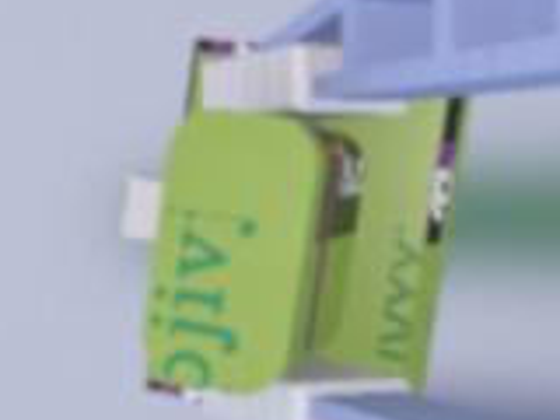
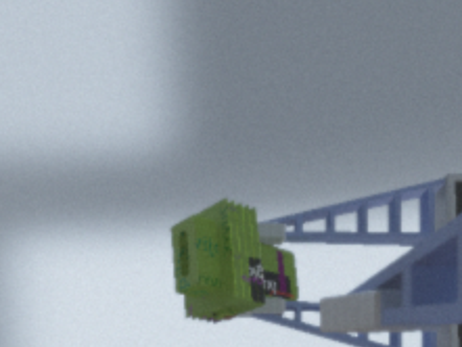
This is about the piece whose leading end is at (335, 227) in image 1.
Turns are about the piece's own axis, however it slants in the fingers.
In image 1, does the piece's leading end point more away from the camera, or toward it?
Away
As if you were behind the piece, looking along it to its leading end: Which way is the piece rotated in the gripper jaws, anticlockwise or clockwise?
Clockwise
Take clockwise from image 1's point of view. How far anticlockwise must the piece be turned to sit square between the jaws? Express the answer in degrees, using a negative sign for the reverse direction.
8.5
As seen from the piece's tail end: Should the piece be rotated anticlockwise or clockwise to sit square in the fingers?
Anticlockwise
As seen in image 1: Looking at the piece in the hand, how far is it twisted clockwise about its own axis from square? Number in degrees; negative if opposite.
8.5
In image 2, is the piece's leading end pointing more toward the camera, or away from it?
Toward
